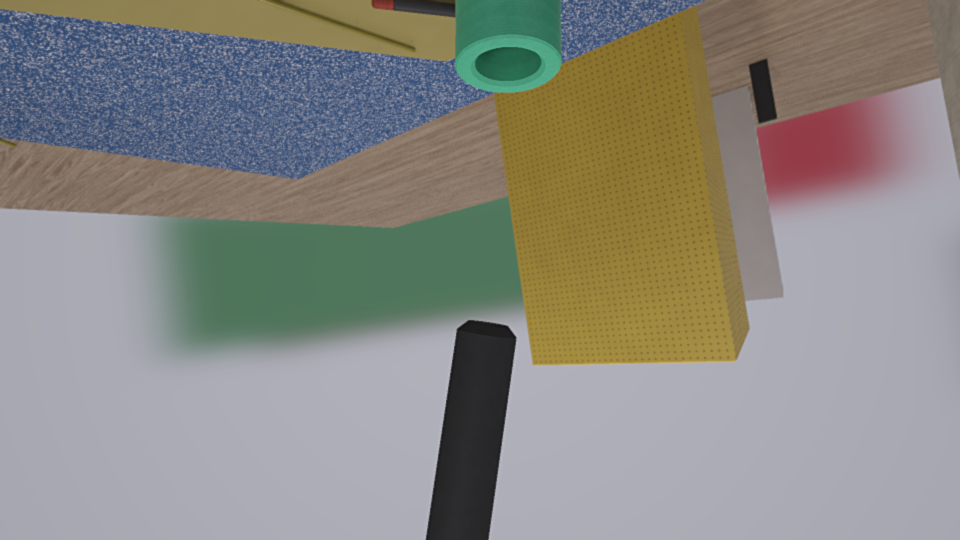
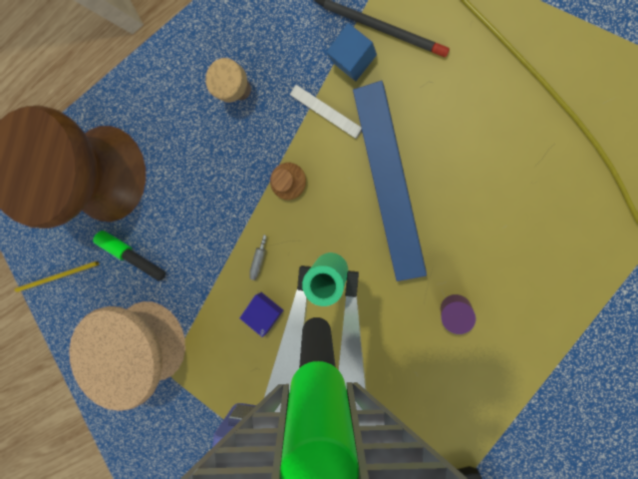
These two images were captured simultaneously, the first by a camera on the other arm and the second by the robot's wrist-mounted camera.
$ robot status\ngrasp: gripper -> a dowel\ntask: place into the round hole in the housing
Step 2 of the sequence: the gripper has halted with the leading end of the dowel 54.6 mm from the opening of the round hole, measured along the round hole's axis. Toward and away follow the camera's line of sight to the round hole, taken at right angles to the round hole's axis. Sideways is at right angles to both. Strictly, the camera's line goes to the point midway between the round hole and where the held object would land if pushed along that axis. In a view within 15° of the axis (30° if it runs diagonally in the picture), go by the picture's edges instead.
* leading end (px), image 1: (488, 322)
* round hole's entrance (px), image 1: (507, 68)
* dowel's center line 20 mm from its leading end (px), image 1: (473, 425)
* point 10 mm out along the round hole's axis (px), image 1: (508, 113)
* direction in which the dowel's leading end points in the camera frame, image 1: [0.14, -0.99, 0.06]
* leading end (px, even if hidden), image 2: (316, 329)
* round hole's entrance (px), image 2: (322, 286)
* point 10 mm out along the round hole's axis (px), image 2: (320, 291)
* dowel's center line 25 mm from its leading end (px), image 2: (317, 354)
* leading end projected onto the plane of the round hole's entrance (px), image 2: (329, 294)
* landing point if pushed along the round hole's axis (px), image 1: (488, 57)

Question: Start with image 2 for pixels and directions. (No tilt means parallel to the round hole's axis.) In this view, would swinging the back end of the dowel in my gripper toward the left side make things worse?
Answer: No

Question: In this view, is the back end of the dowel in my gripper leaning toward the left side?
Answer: No

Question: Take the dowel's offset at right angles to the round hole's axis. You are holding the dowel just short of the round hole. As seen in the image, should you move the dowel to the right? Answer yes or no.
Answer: No

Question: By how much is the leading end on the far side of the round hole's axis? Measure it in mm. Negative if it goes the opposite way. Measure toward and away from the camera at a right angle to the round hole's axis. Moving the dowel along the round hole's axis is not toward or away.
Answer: 3

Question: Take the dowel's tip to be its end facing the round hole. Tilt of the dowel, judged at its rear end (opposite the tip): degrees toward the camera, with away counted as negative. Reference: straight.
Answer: 3°

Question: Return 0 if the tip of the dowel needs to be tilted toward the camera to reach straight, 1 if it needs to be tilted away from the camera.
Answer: 0

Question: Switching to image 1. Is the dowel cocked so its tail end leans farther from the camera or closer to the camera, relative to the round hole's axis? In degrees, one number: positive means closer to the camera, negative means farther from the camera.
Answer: 0
